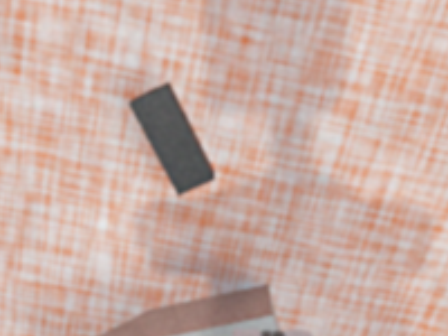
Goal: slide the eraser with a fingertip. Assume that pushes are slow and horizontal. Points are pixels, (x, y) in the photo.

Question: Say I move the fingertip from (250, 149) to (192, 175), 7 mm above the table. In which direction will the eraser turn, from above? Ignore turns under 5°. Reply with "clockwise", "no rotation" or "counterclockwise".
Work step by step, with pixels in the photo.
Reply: In the photo, it goes mostly left.
The center of mass is at (173, 139).
The push's line passes below the center of mass.
Pushing left, below the center of mass, turns it clockwise.
Answer: clockwise
